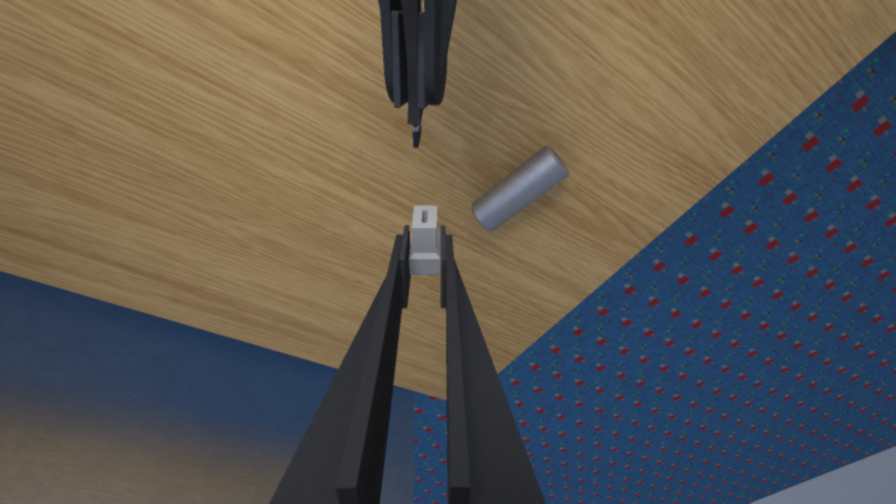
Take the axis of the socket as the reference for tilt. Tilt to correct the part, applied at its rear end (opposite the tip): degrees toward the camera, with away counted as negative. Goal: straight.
-16.3°
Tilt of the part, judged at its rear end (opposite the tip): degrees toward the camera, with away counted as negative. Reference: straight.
16.3°
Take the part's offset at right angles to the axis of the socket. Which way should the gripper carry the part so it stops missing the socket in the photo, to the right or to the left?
It should carry it to the right.
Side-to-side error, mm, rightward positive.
-1.9 mm
